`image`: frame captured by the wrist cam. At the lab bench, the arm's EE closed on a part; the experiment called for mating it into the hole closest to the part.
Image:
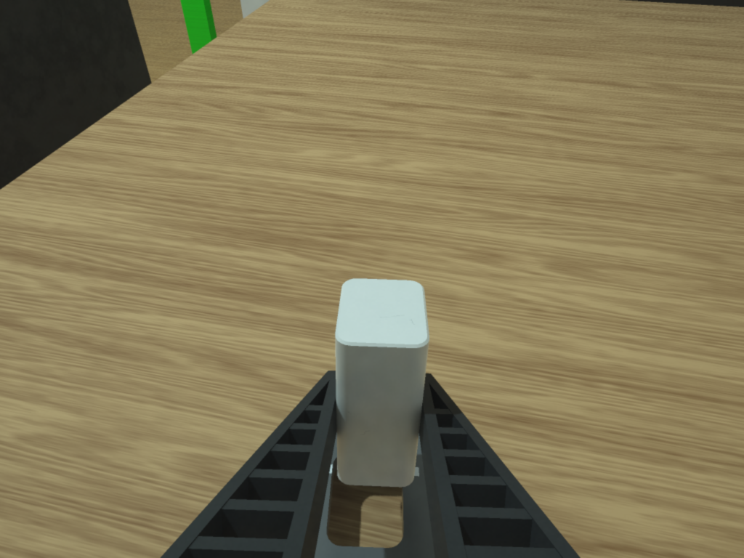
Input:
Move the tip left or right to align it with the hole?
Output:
Left
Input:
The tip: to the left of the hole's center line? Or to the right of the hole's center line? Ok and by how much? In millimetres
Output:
3 mm right
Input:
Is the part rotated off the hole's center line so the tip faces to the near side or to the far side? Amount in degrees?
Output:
10° to the near side
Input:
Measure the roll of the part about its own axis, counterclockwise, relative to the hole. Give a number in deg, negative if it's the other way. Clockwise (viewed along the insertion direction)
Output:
0
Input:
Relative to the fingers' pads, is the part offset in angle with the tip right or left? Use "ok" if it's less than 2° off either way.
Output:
ok
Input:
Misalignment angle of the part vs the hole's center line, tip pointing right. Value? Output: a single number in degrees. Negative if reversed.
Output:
-1
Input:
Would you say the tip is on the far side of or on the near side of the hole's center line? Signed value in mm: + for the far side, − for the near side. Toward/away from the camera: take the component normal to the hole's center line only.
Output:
+6
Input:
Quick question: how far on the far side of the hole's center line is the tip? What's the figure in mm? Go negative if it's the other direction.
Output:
+6
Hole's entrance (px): (366, 497)
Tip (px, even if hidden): (376, 446)
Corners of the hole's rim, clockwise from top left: (333, 452), (402, 454), (403, 548), (324, 545)
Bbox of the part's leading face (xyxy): [338, 410, 412, 487]
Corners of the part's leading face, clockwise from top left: (345, 410), (409, 413), (412, 487), (338, 484)
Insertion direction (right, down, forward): [-0.01, 0.74, 0.67]
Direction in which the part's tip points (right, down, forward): [-0.03, 0.85, 0.53]
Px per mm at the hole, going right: 3.6
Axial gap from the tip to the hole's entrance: 17 mm
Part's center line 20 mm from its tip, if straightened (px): (377, 401)
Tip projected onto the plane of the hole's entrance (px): (375, 477)
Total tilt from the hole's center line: 10°
